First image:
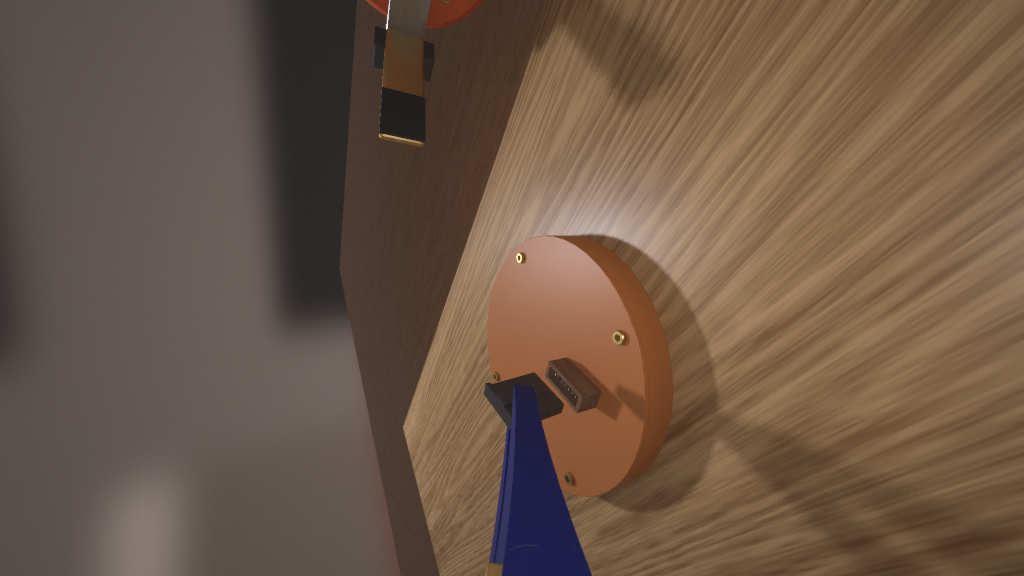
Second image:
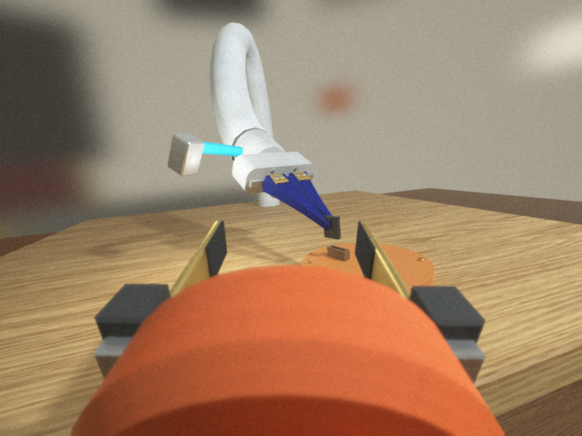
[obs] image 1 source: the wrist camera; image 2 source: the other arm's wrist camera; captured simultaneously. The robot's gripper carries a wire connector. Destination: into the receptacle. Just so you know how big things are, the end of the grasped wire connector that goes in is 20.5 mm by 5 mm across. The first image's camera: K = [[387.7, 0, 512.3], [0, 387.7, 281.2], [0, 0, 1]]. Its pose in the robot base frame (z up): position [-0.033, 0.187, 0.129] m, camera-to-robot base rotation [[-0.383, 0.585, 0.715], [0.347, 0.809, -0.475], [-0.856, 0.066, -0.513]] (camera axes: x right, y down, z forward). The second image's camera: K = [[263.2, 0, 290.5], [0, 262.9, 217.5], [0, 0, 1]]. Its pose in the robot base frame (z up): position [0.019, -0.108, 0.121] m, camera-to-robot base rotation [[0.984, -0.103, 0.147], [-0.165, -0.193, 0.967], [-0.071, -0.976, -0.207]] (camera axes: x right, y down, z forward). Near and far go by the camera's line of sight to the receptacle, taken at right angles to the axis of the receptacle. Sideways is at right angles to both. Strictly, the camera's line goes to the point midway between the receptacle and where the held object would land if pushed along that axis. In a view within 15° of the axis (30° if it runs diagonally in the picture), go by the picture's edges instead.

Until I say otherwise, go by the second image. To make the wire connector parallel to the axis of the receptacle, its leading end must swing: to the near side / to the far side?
Far side

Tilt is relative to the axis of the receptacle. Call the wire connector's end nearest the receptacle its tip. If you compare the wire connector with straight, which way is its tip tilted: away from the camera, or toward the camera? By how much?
Toward the camera, 2.5 degrees

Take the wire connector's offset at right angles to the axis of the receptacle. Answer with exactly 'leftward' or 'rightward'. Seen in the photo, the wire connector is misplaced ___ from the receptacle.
leftward

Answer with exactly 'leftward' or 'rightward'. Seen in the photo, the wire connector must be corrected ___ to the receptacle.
rightward

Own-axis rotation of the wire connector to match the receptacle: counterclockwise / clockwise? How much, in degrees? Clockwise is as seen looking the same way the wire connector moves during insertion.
0.0°
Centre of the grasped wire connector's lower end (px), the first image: (547, 391)
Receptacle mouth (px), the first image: (562, 386)
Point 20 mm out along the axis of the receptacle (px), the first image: (523, 396)
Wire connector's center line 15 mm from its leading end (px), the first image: (517, 401)
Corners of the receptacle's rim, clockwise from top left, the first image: (550, 366), (578, 397), (575, 407), (547, 375)
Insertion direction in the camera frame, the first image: [0.86, -0.07, 0.51]
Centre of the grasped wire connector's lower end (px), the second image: (332, 237)
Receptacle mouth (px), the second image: (338, 248)
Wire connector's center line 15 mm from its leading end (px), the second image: (331, 224)
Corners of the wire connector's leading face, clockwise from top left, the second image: (324, 237), (327, 236), (341, 238), (337, 239)
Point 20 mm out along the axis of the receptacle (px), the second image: (337, 230)
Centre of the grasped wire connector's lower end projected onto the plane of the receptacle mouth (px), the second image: (332, 248)
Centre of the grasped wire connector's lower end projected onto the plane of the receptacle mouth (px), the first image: (569, 385)

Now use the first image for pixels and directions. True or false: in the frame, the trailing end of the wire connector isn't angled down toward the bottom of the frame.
False

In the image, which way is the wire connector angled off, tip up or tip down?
Tip up
